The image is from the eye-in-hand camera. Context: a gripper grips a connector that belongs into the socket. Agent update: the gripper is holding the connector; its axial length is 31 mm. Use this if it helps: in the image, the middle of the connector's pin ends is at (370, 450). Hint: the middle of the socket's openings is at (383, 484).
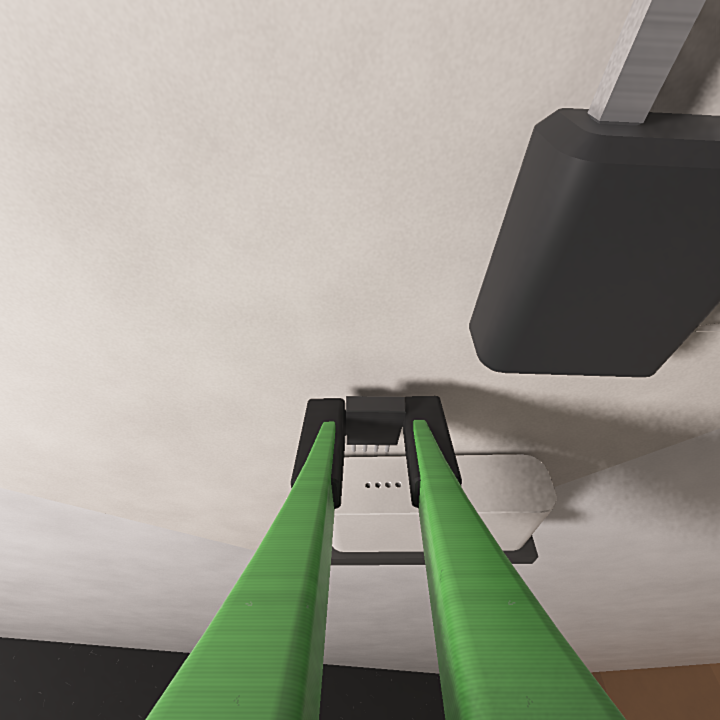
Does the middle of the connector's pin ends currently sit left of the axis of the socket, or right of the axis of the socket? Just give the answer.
left

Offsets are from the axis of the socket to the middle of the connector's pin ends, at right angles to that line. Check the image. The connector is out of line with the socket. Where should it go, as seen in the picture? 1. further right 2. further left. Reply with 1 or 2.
1

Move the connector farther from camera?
No

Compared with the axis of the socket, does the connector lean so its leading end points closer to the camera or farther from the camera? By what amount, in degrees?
farther, 8.6 degrees

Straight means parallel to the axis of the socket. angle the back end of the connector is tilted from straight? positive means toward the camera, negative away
+8.6°

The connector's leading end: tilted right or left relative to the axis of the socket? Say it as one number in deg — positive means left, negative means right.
3.7

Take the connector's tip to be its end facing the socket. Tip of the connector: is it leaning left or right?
Left.
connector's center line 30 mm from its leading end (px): (375, 405)
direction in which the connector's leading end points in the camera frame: [-0.02, 0.57, 0.82]
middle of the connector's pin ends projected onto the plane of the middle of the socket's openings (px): (371, 476)
